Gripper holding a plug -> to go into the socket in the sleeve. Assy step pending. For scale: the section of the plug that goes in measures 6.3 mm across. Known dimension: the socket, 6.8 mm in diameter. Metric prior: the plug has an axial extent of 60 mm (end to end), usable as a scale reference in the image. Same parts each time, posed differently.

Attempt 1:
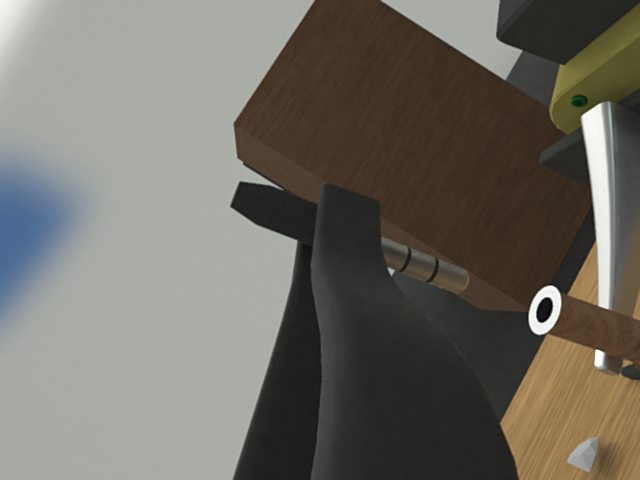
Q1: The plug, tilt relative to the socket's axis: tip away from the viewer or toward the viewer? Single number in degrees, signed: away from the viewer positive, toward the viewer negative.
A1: 2

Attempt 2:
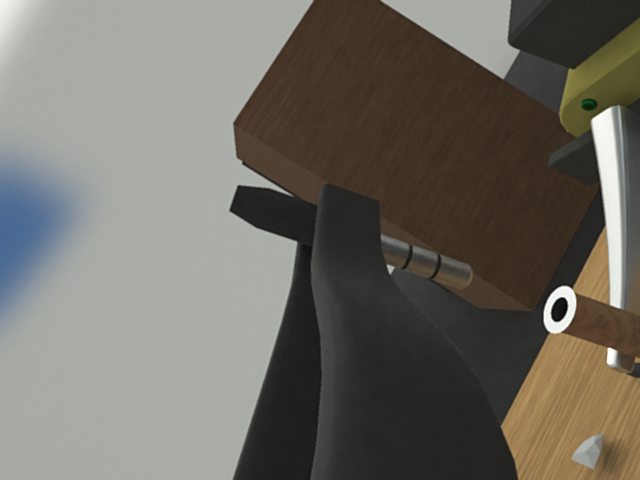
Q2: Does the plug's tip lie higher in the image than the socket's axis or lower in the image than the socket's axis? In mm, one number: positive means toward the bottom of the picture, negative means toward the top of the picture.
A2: -0.1
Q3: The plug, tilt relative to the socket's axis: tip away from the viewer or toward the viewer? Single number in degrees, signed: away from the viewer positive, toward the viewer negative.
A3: 0

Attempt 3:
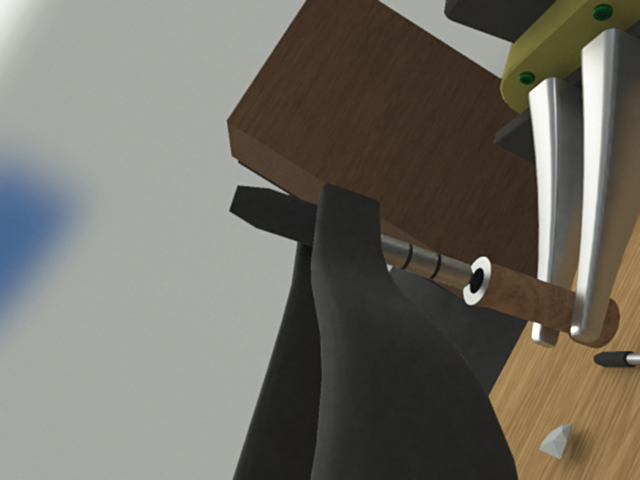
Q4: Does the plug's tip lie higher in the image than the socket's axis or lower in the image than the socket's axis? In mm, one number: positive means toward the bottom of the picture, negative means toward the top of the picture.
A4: 0.0
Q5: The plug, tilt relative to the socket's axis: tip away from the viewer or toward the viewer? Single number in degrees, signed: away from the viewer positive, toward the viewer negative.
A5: 0

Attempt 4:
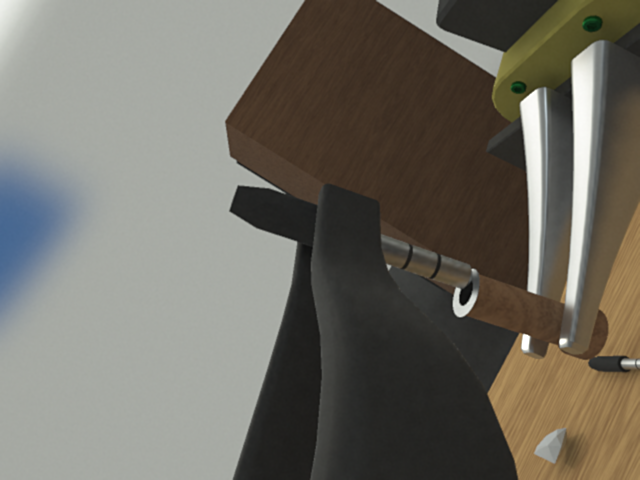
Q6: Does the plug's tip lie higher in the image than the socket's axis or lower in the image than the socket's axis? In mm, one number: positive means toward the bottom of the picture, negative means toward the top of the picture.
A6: -3.6
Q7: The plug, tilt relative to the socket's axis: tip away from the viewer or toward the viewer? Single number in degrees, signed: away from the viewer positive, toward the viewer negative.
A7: 0

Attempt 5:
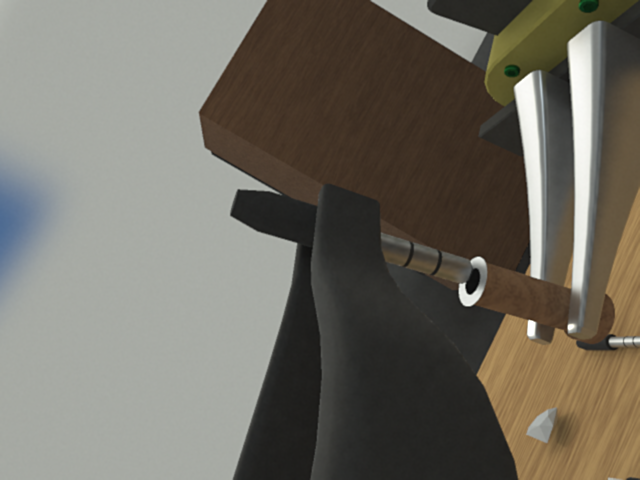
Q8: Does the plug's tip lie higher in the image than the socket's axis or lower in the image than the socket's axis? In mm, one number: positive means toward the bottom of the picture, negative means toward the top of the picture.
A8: -1.8
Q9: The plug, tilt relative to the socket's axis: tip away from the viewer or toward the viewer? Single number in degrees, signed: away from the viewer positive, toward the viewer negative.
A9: 0

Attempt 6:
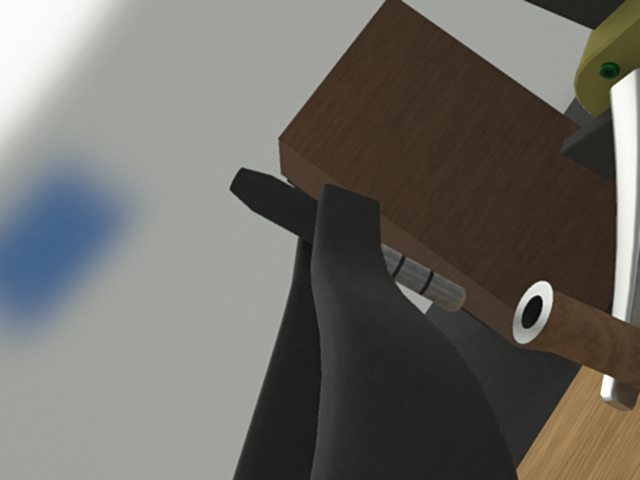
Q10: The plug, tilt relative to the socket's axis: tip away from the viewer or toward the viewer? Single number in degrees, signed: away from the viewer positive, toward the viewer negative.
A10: -6

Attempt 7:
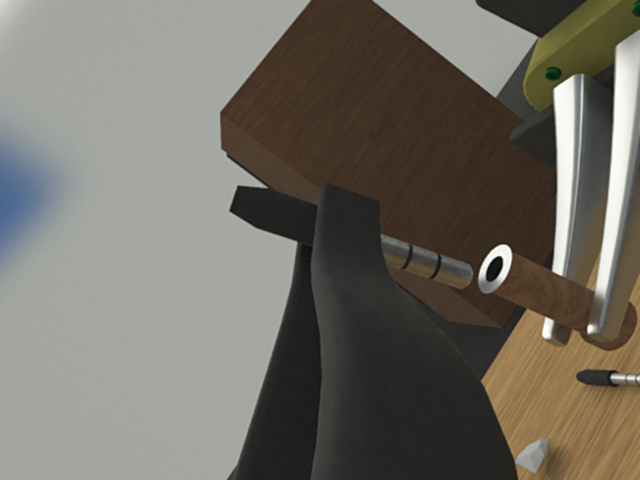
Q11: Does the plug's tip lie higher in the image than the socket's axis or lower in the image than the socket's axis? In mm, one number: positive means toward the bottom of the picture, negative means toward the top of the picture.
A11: 4.6
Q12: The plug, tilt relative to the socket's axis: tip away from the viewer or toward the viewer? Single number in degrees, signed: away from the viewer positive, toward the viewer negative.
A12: -1

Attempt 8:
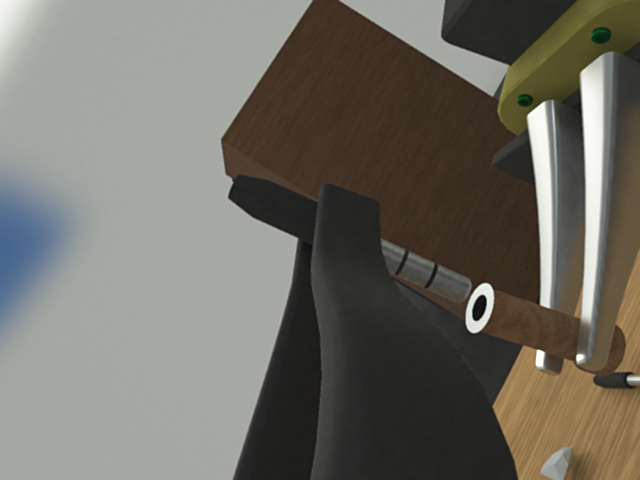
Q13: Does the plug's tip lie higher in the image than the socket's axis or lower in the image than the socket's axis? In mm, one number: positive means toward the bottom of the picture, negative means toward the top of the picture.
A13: -2.5
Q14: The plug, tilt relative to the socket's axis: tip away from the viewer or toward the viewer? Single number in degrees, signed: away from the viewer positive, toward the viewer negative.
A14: -10
